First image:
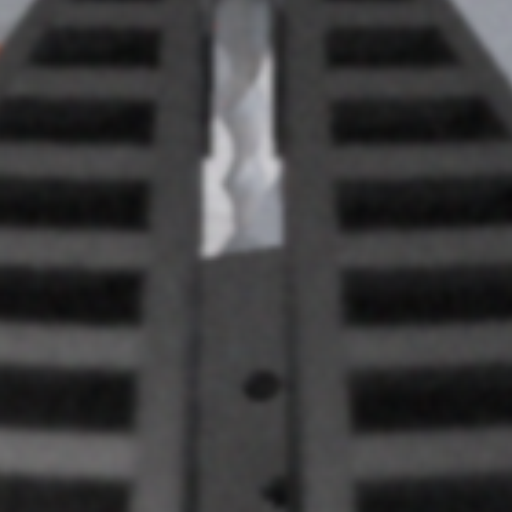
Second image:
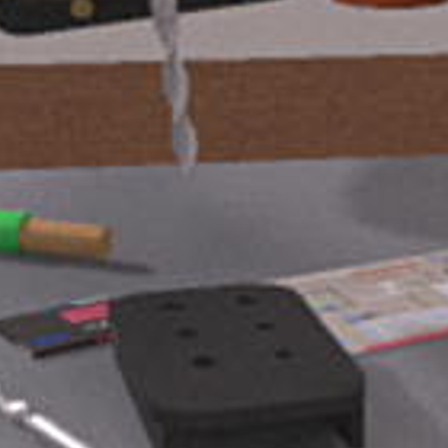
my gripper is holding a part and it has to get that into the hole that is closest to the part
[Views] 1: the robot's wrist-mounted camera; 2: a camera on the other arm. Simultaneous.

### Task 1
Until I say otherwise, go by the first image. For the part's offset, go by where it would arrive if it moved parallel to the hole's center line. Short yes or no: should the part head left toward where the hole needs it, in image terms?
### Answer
Yes
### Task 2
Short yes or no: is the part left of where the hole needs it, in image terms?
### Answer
No
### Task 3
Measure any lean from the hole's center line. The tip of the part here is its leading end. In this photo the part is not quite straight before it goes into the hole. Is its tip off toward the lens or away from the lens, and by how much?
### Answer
Away from the lens, 5°
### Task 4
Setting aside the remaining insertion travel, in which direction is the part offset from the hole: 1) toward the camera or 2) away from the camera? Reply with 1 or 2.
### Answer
1
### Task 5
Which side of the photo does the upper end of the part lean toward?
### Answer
The right.
